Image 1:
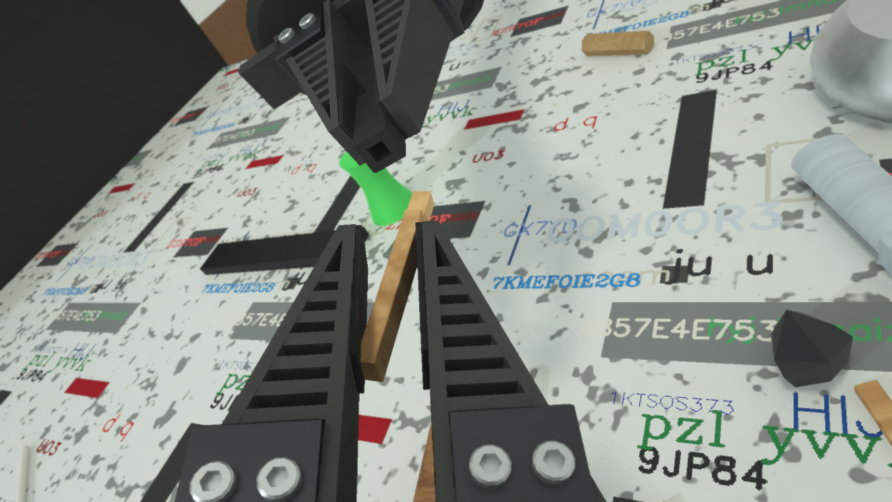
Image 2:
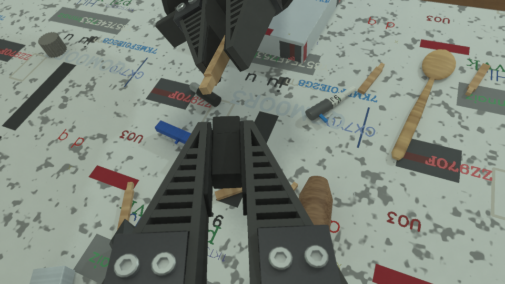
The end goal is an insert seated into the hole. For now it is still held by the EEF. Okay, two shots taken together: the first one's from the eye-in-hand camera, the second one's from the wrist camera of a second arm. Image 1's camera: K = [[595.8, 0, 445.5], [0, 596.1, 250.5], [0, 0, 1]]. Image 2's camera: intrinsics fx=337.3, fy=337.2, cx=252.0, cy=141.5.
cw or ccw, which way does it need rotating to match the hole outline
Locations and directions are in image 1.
ccw
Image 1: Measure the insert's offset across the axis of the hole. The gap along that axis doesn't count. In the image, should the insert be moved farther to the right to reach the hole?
No
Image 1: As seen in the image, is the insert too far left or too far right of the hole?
Too far right
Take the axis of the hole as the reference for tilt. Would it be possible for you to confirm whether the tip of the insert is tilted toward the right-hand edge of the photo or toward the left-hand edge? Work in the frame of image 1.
It is tilted toward the right-hand edge.
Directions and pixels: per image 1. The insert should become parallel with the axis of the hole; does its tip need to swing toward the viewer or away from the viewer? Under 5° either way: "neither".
away
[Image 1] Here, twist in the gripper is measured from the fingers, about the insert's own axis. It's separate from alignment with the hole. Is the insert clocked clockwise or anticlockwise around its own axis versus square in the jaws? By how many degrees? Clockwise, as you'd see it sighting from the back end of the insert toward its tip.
10.3° anticlockwise
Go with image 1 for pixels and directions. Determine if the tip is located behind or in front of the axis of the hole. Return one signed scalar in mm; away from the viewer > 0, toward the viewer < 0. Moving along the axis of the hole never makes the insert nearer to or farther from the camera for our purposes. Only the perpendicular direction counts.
-1.9
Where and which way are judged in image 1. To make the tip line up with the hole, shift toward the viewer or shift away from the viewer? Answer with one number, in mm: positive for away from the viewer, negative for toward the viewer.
+1.9
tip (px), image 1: (424, 197)
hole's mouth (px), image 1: (379, 151)
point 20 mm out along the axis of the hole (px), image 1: (377, 202)
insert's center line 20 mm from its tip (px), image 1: (400, 272)
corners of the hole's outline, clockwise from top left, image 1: (366, 149), (381, 140), (392, 154), (377, 162)
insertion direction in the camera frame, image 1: [-0.07, -0.67, 0.74]
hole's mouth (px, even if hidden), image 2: (226, 123)
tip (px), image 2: (204, 91)
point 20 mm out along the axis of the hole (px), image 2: (226, 85)
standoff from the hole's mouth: 20.8 mm
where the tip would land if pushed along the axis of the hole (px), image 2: (202, 131)
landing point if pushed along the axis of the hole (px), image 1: (420, 144)
